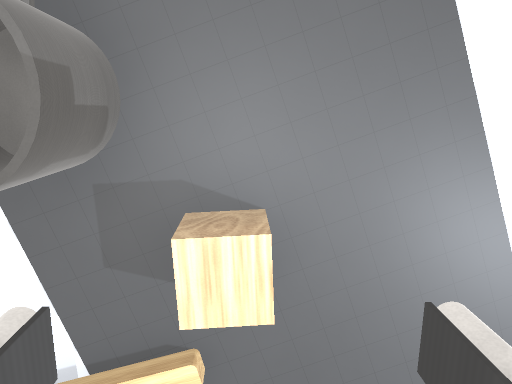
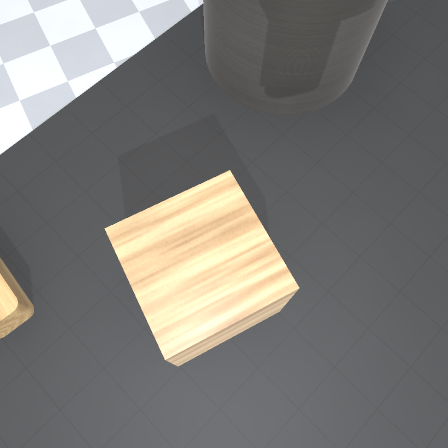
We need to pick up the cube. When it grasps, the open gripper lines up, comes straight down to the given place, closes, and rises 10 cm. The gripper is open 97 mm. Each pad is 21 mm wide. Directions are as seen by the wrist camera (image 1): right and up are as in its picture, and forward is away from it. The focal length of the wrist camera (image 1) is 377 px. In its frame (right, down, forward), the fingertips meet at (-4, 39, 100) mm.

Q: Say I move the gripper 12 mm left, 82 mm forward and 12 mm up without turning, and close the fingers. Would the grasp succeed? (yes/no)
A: no

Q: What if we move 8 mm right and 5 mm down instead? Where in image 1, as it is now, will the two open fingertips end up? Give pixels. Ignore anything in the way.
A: (83, 361) and (448, 354)

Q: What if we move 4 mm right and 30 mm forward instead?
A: (114, 307) and (394, 304)
